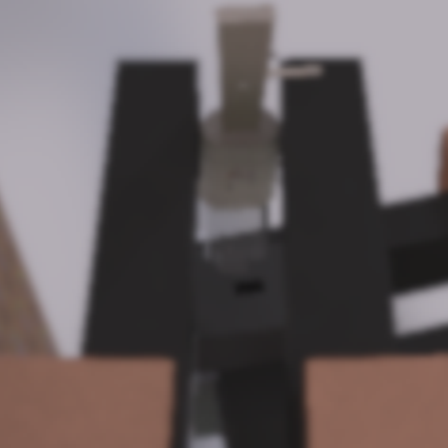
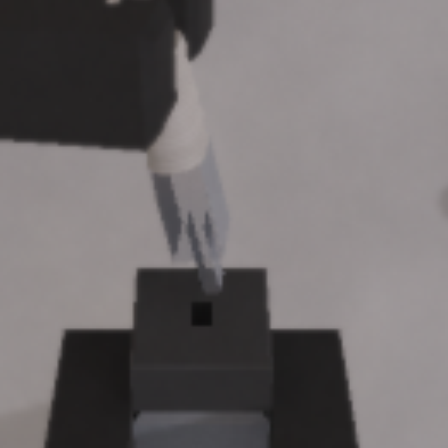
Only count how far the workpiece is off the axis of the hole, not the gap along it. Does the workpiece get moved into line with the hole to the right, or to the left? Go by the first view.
right
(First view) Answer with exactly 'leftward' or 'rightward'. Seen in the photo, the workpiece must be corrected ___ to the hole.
rightward
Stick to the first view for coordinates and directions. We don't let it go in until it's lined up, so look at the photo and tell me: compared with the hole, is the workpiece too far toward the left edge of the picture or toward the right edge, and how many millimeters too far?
Toward the left edge, 2.3 mm
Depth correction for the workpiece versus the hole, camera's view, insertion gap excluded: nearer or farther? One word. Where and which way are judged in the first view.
nearer
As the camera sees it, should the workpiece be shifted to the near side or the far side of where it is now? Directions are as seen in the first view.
the near side
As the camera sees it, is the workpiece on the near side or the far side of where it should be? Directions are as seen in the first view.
the far side
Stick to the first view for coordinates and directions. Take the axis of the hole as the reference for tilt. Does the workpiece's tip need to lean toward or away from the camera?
It needs to lean toward the camera.
